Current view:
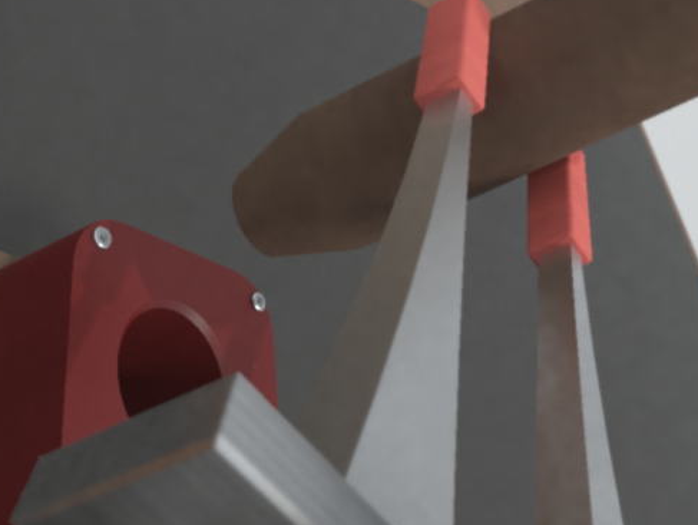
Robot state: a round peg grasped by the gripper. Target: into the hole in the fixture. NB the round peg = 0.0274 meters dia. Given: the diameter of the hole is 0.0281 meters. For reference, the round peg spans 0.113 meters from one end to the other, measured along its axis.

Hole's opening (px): (178, 380)
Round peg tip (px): (262, 213)
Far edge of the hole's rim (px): (221, 356)
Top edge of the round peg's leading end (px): (245, 170)
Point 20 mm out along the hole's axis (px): (267, 341)
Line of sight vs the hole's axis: 52 degrees
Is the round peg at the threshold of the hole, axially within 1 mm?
No
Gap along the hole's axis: 23.2 mm
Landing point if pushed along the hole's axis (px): (165, 258)
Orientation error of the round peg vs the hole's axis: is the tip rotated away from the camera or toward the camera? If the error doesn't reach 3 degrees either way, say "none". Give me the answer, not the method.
none
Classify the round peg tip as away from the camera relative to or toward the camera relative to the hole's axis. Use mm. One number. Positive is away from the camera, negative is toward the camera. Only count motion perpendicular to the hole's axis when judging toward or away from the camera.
9.0
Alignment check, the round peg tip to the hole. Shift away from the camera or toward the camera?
Toward
